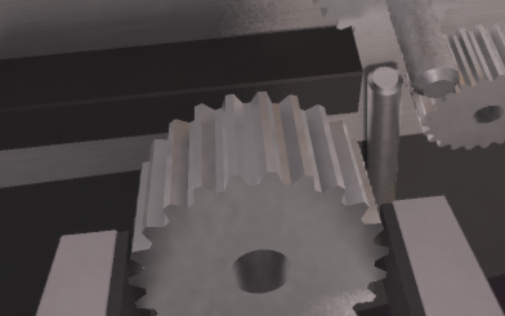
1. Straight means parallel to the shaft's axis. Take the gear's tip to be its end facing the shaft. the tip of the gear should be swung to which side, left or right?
right
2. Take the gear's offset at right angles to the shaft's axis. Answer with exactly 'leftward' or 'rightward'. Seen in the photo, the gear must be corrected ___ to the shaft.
rightward
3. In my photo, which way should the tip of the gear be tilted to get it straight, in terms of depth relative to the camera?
Toward the camera
